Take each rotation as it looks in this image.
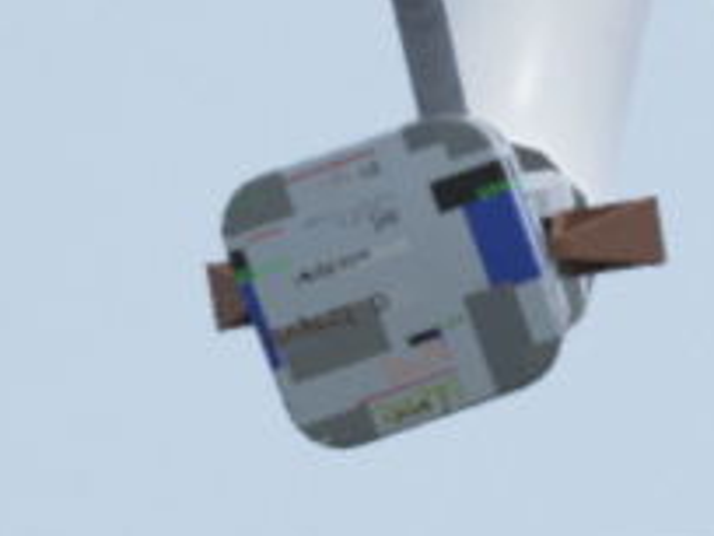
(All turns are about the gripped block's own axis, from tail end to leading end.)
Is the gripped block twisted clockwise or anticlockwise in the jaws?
Anticlockwise
